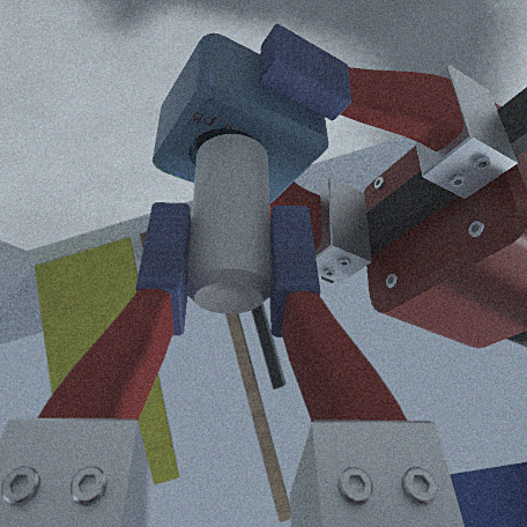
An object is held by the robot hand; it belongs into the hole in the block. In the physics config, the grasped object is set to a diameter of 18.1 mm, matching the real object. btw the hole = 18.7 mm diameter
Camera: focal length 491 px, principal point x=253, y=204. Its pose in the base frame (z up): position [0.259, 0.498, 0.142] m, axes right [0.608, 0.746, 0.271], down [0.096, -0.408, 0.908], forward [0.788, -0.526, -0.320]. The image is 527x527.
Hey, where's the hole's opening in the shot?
x=225, y=155

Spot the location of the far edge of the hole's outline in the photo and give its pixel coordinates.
x=224, y=178

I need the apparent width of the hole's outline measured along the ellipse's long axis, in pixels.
73 px

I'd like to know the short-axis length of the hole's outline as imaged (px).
50 px

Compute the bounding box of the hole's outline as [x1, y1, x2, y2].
[189, 128, 261, 178]

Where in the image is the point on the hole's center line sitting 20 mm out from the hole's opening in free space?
x=223, y=218

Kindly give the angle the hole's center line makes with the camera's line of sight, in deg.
47°

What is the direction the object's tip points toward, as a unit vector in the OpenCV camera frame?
[-0.01, -0.79, 0.61]

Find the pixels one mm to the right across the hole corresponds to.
3.9

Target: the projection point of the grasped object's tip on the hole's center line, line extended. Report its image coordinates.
x=225, y=155

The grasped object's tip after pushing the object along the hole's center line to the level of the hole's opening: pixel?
x=232, y=153

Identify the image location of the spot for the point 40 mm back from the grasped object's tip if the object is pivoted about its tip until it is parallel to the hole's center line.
x=228, y=295

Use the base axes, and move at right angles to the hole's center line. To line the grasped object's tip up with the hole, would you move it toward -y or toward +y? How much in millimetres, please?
-y, 2 mm

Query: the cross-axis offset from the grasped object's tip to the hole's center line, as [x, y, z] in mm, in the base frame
[-0.8, -1.7, -0.3]

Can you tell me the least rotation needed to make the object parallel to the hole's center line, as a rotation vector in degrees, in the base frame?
[0, 0, 0]

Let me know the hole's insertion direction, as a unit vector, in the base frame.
[0.40, 0.00, -0.92]

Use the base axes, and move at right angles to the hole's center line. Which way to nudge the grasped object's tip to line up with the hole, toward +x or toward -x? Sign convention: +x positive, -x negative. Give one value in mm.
-1

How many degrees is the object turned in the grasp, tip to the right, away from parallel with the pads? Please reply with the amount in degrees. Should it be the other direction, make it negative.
0

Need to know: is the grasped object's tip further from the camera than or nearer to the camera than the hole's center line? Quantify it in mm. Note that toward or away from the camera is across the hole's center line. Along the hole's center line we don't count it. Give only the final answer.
Nearer, 1 mm
